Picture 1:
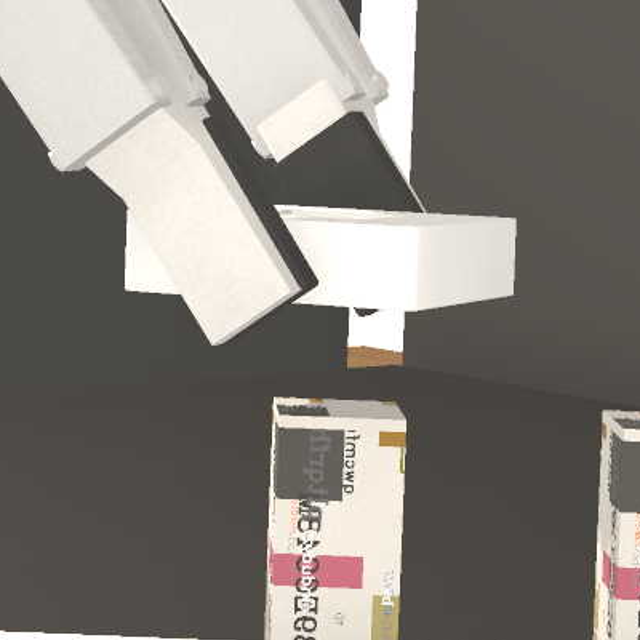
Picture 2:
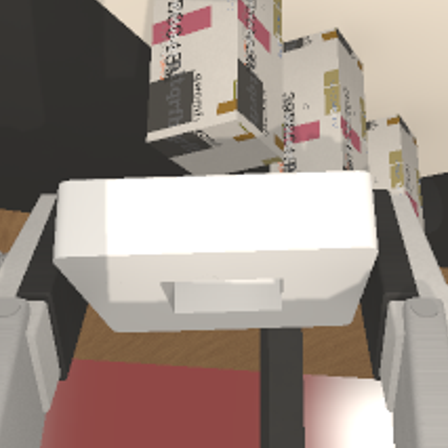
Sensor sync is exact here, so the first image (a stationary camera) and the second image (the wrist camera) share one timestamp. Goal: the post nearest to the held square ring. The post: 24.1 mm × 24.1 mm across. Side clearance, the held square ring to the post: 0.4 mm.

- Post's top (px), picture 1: (338, 408)
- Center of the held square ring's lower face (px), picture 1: (322, 292)
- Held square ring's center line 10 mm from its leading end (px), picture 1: (324, 241)
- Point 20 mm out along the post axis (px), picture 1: (342, 305)
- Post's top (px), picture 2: (217, 151)
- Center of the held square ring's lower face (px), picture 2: (223, 230)
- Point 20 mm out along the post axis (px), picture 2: (215, 230)
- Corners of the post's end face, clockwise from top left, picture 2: (146, 142), (236, 119), (284, 160), (200, 179)
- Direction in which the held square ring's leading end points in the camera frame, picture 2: [-0.03, -0.93, 0.36]
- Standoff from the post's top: 21.9 mm
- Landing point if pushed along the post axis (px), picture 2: (225, 142)
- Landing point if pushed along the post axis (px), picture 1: (318, 404)
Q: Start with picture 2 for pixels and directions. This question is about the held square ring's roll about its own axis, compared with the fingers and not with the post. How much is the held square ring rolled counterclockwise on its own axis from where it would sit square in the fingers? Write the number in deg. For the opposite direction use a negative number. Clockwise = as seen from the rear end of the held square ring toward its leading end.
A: 1.6
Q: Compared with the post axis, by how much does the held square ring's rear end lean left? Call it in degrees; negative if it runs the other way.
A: -1.4
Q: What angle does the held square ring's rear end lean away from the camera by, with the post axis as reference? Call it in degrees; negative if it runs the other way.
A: -0.9
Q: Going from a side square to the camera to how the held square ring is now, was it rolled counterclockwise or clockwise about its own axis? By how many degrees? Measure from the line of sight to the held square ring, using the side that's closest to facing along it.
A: 3.5° counterclockwise
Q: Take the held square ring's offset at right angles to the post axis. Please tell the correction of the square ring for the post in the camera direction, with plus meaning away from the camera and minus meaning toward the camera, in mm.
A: +5.3 mm
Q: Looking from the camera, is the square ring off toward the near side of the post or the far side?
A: Near side
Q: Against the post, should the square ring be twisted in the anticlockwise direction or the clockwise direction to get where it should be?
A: anticlockwise
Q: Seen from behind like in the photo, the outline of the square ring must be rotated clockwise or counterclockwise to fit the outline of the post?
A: counterclockwise
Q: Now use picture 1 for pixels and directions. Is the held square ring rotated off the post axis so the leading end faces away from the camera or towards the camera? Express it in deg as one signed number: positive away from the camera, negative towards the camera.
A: -1.7
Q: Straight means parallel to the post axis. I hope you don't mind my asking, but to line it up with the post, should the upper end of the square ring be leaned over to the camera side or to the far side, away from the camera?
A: Camera side
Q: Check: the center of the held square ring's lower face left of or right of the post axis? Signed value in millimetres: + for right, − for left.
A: -3.9
